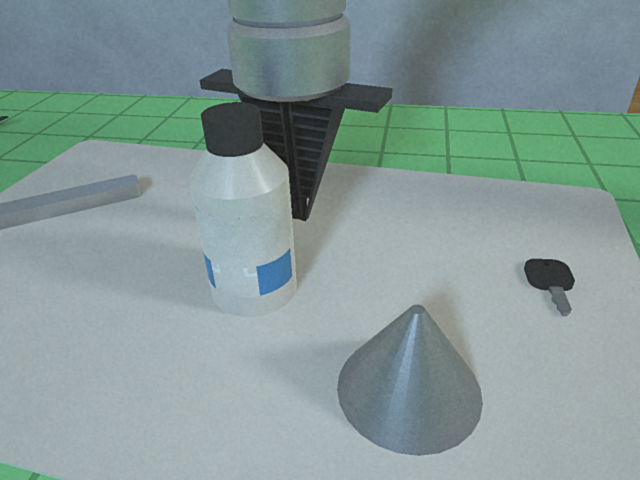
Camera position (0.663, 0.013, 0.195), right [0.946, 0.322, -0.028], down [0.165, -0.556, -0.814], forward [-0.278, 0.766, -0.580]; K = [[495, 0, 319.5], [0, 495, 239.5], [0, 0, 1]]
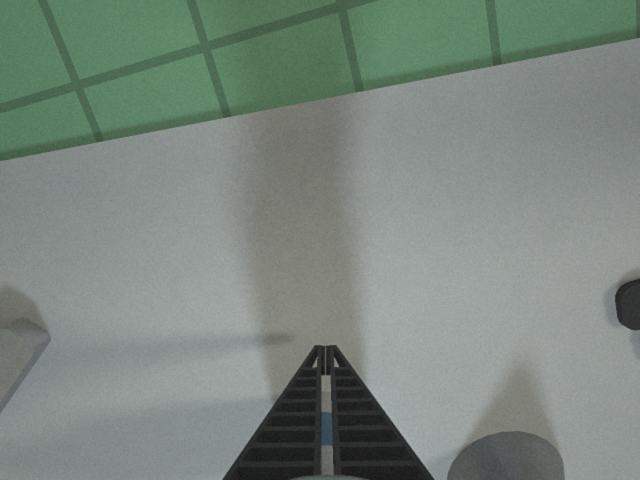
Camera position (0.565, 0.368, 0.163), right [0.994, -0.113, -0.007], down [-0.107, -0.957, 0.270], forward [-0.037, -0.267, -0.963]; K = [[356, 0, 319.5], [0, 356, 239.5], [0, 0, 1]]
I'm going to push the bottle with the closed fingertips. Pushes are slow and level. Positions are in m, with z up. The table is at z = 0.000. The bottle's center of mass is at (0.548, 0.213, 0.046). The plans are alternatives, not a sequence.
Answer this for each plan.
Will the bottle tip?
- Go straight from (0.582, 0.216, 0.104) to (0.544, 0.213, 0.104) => Yes
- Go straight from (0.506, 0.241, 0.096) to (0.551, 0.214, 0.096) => Yes
